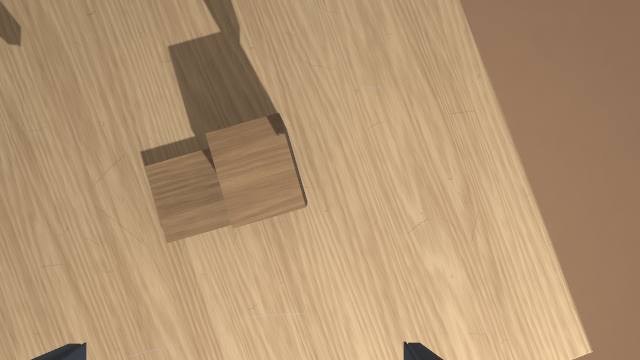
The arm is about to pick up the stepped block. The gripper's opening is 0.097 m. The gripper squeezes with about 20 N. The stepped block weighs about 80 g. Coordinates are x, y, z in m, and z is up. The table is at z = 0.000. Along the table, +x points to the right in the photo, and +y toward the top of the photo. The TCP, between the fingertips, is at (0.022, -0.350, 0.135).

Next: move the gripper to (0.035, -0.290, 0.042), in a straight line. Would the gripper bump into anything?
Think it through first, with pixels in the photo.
Path of the gripper's tip: (246, 357) to (298, 170)
Height above the table: 0.135 m to 0.042 m
Nothing is in the way.
Answer: No.

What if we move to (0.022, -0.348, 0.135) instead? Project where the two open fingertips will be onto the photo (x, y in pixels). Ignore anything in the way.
(86, 352) and (403, 351)

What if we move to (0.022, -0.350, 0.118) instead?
(113, 337) and (392, 337)

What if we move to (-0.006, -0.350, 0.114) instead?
(41, 332) and (313, 332)

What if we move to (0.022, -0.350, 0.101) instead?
(134, 320) and (384, 320)

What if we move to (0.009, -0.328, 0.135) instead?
(42, 286) and (359, 286)

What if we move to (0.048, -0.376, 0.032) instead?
(235, 325) and (409, 325)

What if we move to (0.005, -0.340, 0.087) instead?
(108, 286) and (338, 286)
